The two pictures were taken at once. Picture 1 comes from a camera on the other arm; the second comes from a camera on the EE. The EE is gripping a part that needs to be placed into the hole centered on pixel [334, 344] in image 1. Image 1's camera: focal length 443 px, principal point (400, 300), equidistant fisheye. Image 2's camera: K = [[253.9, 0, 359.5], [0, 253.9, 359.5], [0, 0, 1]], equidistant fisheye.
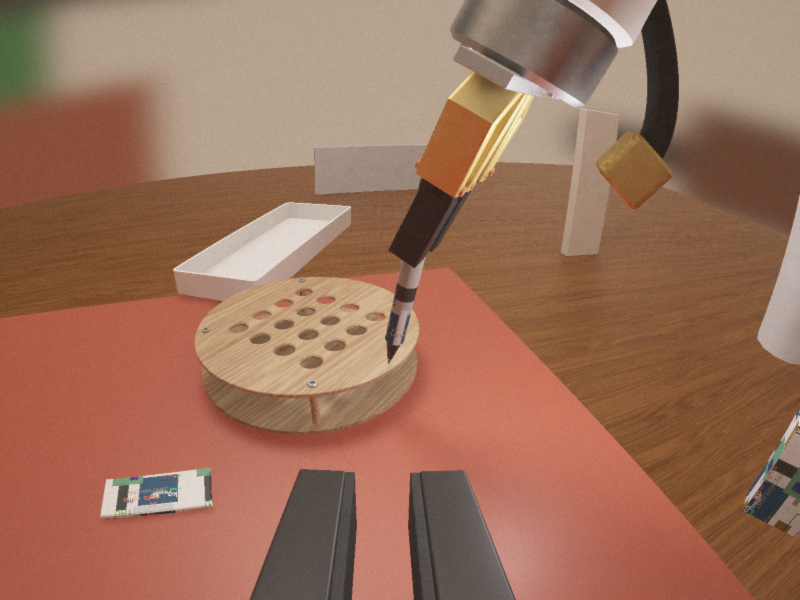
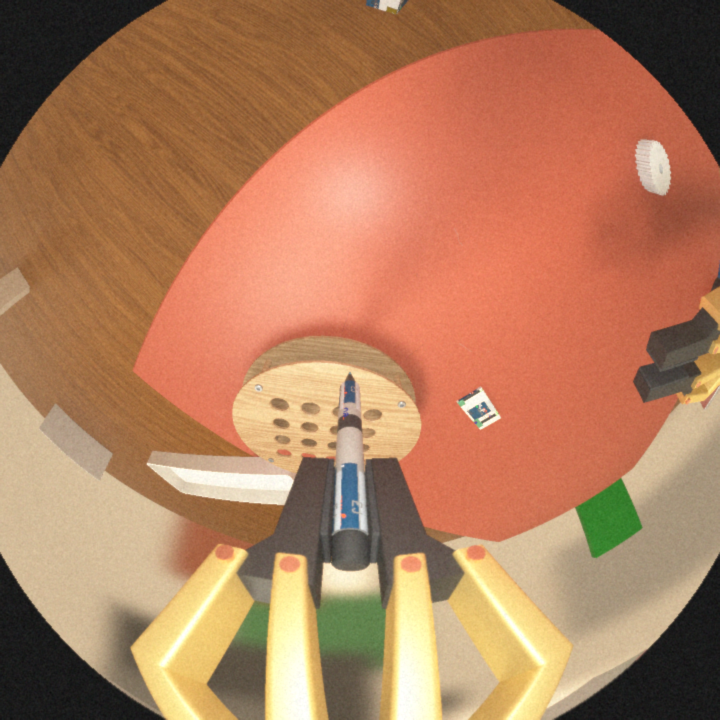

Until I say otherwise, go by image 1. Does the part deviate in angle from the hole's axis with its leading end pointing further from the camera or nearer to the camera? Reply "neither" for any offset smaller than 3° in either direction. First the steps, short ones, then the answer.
Leading end at (388, 363)
50 mm back along its center line: (405, 291)
If it were straight, that would be at (390, 286)
The difference has a component of 3.8 px nearer to the camera
At about 0.83 px/mm, that's 3.8 / 0.83 = 4.6 mm
Its back end leans asin(4.6 / 50) = 5° that way, so its leading end points further from the camera
Answer: further

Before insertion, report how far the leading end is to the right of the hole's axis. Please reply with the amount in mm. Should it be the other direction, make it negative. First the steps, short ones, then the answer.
Leading end at (388, 363), hole at (334, 344)
Gap along the axis ≈ 1.4 mm
Pushed straight in, it lands at (388, 365)
Its miss has a component of 53.3 px to the right
Scale that way ≈ 1.63 px/mm
Offset = 53.3 / 1.63 = 32.7 mm
Answer: 32.7

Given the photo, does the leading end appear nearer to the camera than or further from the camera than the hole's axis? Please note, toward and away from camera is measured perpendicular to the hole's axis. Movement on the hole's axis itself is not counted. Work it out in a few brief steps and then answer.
Image 1: leading end at (388, 363), hole at (334, 344)
Image 2: leading end at (349, 372), hole at (342, 413)
Let g be the gap along the axis, d the offset away from image 1's camera, and s the offset to the right in image 1
s ≈ 32.7 mm
In image 1 it looks -13.0 mm out along the axis: 0.84 g + 0.54 d - 0.04 s = -13.0
In image 2 it looks 3.9 mm across the axis (right is positive): -0.86 d - 0.51 s = 3.9
Solving: g = 1.5 mm, d = -23.9 mm
Answer: nearer
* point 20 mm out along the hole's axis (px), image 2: (341, 435)
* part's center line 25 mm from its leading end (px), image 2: (349, 396)
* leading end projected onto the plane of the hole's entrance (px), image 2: (349, 370)

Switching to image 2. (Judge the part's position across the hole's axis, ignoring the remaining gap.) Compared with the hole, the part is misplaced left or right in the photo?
Right

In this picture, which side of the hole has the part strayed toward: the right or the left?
It has strayed toward the right.
